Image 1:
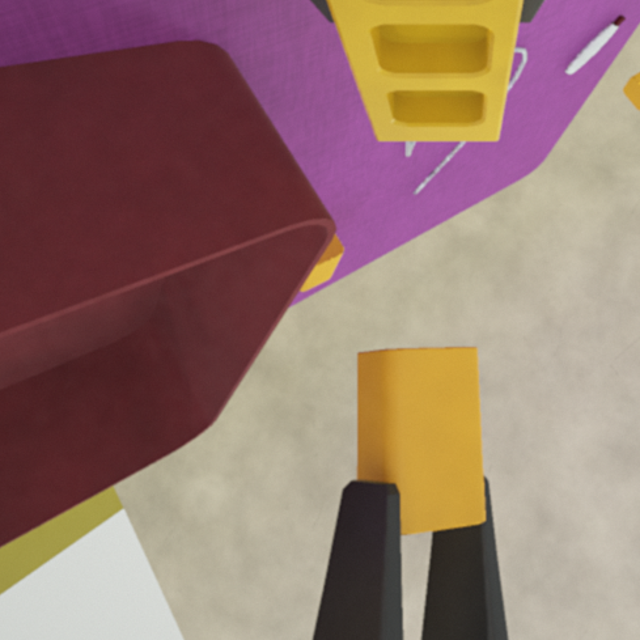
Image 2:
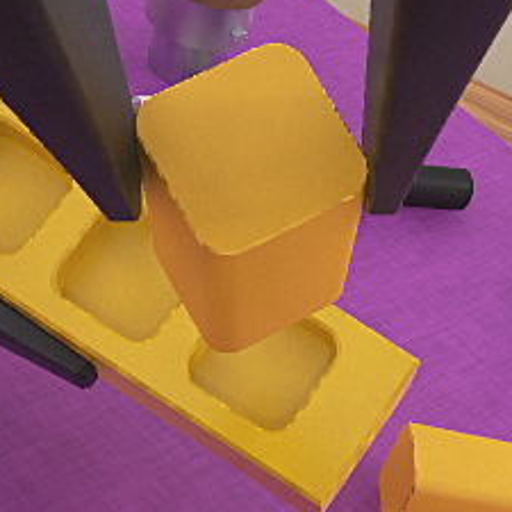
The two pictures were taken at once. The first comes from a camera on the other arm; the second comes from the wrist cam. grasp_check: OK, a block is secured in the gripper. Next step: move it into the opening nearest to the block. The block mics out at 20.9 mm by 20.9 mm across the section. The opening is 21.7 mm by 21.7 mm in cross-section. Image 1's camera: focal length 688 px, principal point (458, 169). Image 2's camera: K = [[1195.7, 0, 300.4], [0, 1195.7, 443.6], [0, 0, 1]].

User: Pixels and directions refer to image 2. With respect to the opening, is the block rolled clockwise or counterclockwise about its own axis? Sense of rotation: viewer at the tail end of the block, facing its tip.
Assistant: clockwise
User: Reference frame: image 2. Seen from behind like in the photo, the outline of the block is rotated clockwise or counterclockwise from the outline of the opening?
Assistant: clockwise
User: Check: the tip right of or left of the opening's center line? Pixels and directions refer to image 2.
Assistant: left
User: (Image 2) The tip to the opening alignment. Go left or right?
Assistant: right
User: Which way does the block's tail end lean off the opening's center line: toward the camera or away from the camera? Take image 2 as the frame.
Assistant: away
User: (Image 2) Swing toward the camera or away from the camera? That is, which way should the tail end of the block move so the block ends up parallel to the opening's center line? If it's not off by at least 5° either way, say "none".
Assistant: none
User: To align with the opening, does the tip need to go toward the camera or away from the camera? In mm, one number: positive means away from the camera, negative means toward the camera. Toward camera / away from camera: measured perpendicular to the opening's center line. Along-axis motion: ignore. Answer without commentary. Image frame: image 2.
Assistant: 3.2
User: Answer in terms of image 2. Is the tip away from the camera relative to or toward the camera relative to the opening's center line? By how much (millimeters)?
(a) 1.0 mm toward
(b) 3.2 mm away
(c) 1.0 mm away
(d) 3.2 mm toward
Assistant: d
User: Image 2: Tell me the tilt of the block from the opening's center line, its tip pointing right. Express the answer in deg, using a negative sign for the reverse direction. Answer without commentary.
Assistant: -1.3
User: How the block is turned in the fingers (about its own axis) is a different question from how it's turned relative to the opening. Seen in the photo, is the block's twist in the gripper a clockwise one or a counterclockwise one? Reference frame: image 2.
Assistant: It's a counterclockwise twist.
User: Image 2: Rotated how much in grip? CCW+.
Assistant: +28.1°
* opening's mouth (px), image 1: (436, 109)
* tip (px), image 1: (416, 349)
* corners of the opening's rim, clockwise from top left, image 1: (384, 91), (485, 91), (481, 125), (393, 125)
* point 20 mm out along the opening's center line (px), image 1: (435, 193)
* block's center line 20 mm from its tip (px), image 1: (418, 452)
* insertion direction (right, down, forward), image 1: [0.00, -0.96, 0.28]
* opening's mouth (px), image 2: (262, 357)
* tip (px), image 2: (248, 263)
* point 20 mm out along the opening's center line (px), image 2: (262, 321)
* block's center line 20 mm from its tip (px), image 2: (250, 196)
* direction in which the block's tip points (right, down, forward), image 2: [-0.05, 0.25, 0.97]
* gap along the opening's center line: 53.6 mm
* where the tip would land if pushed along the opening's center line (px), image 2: (251, 374)
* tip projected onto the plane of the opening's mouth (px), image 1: (420, 109)
